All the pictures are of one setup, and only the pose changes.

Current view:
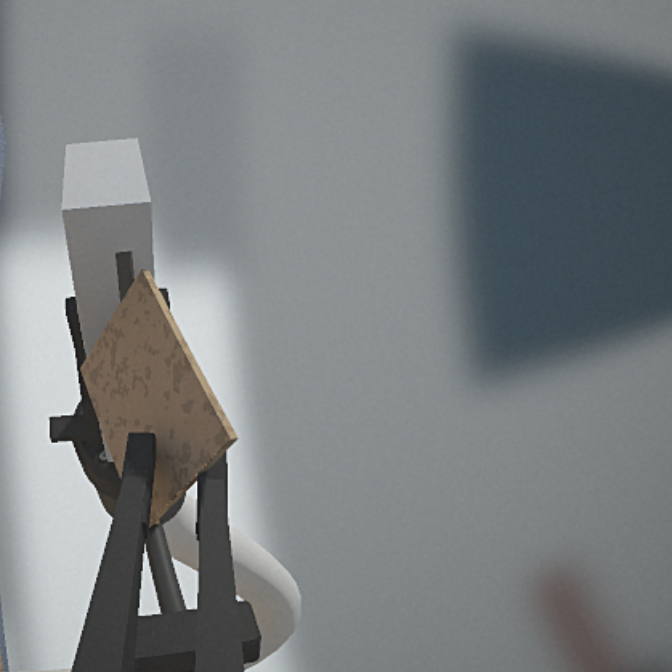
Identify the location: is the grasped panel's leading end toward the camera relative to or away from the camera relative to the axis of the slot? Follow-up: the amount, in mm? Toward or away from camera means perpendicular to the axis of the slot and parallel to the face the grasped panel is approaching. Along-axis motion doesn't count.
1.5 mm away
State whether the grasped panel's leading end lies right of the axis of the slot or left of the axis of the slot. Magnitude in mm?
5.8 mm left
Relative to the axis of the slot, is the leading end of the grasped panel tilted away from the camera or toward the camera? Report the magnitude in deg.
6° toward
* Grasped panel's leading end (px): [111, 322]
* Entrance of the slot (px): [129, 312]
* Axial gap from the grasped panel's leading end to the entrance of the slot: 2.0 mm

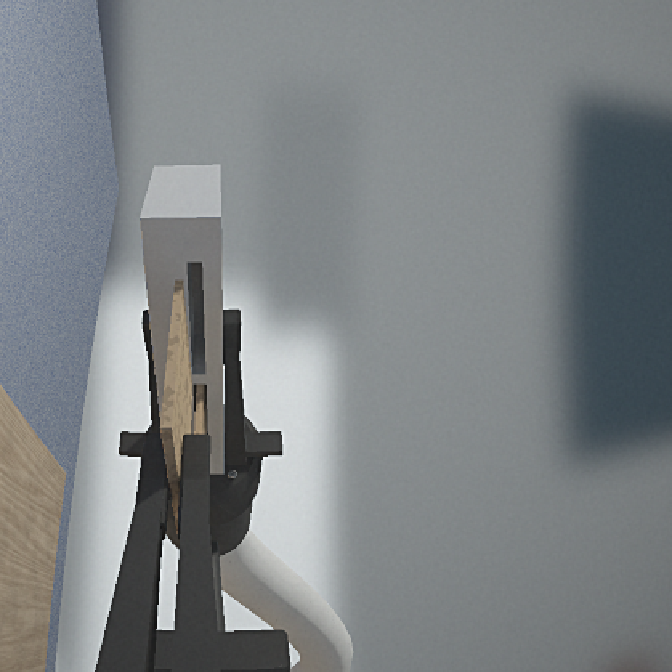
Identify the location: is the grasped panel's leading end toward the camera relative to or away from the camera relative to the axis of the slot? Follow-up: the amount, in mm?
1.2 mm away
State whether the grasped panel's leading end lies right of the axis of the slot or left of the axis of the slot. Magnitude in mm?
3.9 mm left
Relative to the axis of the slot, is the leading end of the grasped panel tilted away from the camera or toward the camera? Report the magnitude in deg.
0°
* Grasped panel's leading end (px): [184, 336]
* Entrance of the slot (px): [197, 322]
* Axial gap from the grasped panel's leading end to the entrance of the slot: 6.7 mm

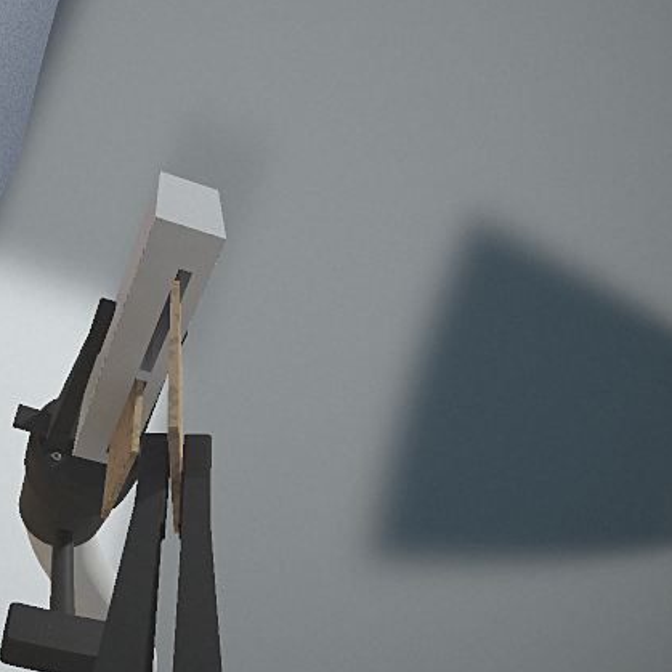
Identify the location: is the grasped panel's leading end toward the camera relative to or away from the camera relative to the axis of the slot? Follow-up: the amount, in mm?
7.0 mm toward
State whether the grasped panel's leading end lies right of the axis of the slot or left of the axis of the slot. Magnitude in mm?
4.6 mm right
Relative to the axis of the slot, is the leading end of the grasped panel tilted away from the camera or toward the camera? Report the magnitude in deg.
1° toward
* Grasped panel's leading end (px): [176, 338]
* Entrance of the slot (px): [164, 324]
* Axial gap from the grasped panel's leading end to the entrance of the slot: 17.6 mm

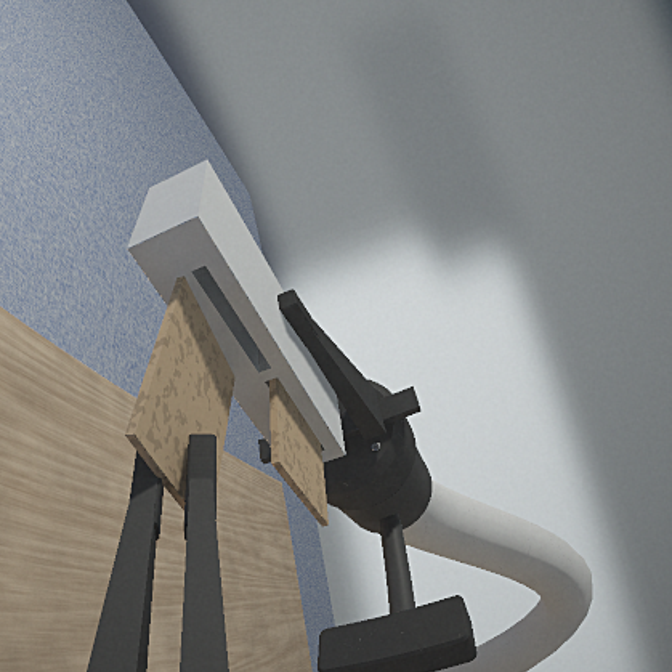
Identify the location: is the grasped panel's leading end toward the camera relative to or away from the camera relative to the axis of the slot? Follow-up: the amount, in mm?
2.0 mm away
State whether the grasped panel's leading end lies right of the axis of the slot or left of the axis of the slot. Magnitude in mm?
8.3 mm left
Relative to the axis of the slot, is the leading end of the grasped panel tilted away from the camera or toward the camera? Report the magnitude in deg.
3° toward
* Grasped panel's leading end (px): [208, 330]
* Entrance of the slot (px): [234, 323]
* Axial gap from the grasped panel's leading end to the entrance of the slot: 2.3 mm

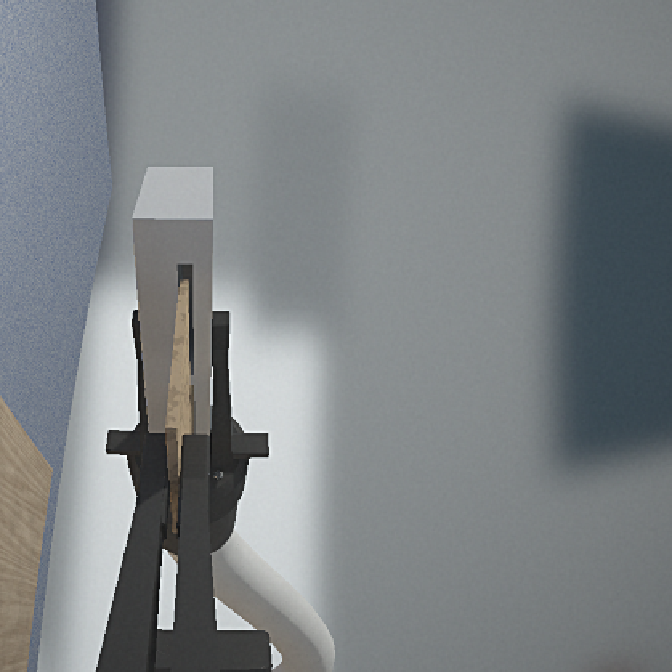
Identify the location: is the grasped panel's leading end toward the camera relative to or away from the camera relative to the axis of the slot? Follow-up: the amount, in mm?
0.0 mm
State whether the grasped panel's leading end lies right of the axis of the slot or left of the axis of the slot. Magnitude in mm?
0.0 mm
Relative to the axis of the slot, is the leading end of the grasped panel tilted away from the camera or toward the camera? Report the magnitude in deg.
0°
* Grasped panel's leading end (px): [185, 337]
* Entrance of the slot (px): [186, 323]
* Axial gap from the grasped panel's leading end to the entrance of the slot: 7.3 mm
